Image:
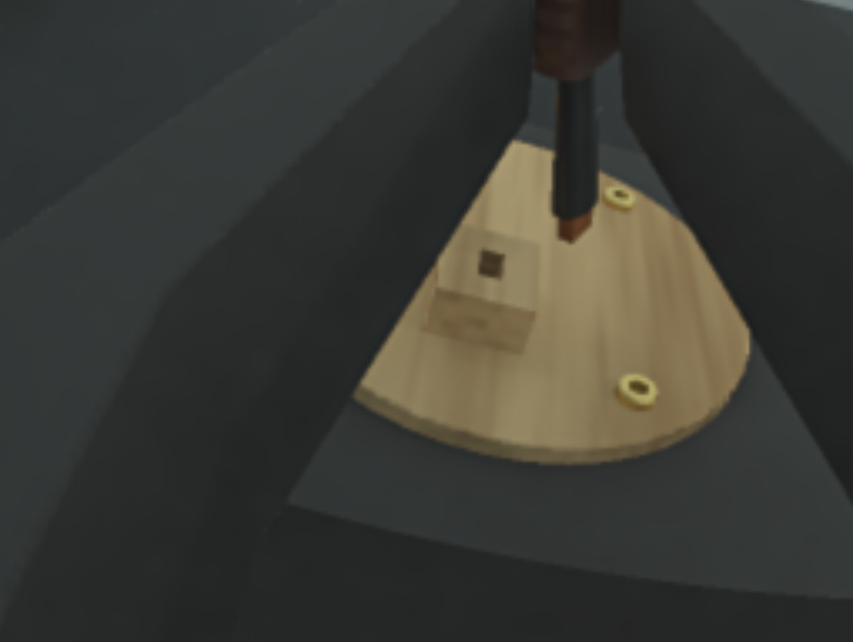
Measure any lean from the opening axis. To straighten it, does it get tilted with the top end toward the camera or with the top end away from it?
Top away

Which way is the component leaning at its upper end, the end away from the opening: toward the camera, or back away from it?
Toward the camera

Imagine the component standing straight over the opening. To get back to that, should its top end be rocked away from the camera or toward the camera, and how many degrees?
Away from the camera, 8 degrees.

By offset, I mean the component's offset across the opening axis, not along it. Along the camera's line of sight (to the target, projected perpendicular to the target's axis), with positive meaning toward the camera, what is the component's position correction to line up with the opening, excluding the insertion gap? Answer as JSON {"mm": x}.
{"mm": 6}

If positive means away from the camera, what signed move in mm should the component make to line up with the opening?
-6 mm

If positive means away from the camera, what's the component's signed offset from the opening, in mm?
+6 mm

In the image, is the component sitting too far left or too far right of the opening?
Right

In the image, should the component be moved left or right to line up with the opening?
Left

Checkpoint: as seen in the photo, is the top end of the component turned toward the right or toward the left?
left

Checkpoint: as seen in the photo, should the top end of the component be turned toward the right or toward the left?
right

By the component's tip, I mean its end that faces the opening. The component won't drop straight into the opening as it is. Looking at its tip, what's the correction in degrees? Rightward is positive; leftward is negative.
-15°

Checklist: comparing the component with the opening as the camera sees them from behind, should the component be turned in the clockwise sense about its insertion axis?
No

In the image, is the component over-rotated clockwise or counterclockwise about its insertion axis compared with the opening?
clockwise

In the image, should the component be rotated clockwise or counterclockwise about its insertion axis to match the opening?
counterclockwise
